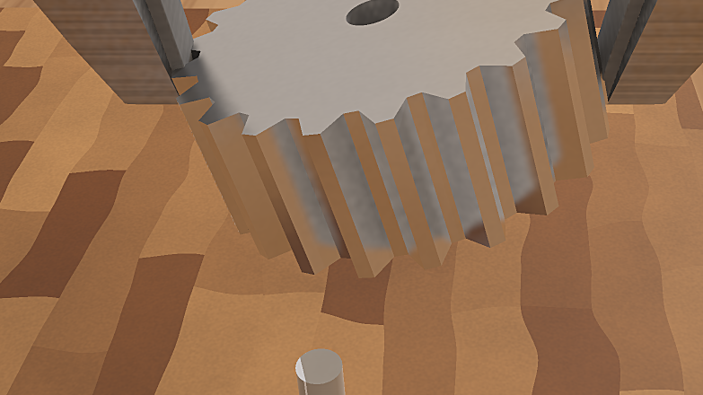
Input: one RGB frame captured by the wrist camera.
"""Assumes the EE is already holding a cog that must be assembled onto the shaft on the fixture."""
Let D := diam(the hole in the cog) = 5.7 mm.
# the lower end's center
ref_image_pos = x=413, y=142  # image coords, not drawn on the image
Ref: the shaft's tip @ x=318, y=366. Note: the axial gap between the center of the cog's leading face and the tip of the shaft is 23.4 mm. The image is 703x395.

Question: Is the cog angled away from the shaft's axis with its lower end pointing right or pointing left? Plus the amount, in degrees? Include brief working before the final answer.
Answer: Lower end at x=413, y=142
10 mm back along its center line: x=390, y=67
If it were straight, that would be at x=411, y=65
The difference has a component of 21.6 px left
At about 9.39 px/mm, that's 21.6 / 9.39 = 2.3 mm
Its back end leans asin(2.3 / 10) = 13° that way, so its lower end points right
=> right, 13°

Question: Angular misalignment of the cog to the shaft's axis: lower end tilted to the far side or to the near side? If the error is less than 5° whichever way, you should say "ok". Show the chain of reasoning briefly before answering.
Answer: If it were straight, the cog would be seen about 55° from end-on
It's seen about 57° from end-on
Its back end leans 57 - 55 = 2° to the far side, so its lower end points to the near side
=> ok

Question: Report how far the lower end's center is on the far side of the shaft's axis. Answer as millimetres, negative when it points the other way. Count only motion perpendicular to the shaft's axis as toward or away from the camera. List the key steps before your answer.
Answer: Lower end at x=413, y=142, shaft at x=318, y=366
Gap along the axis ≈ 23.4 mm
Pushed straight on, it lands at x=417, y=295
Its miss has a component of 63.4 px to the far side
Scale that way ≈ 5.97 px/mm
Offset = 63.4 / 5.97 = 10.6 mm
=> +10.6
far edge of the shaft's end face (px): x=318, y=348
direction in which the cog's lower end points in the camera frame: [0.26, 0.80, 0.54]
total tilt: 13°
